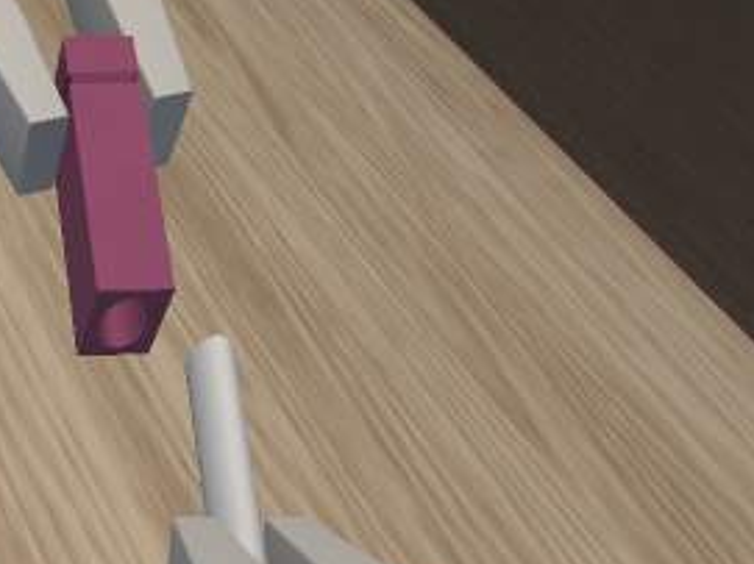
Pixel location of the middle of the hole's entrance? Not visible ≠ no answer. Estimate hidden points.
(124, 324)
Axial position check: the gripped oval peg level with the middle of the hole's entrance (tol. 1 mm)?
Yes
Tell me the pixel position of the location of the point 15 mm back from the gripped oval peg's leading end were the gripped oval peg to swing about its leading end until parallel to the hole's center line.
(228, 466)
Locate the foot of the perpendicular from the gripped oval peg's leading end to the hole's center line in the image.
(124, 325)
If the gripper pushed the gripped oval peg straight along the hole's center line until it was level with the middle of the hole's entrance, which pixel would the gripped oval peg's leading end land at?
(208, 353)
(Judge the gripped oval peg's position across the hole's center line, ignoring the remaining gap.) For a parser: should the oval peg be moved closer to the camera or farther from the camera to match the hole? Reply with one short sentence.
It should be moved closer to the camera.
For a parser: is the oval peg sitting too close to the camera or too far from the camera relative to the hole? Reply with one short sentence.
It is too far from the camera.
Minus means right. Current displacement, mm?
-9 mm
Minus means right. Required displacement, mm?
9 mm
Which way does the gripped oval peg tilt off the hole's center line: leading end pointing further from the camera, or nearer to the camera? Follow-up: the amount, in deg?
Further, 1.5°
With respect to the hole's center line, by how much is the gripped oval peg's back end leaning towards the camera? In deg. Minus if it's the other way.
1.5
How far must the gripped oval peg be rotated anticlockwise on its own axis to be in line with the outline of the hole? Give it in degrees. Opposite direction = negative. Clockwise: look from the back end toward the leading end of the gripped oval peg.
0.0
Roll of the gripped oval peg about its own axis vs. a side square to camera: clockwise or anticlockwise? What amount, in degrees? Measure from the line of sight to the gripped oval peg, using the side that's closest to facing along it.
Clockwise, 19.9°
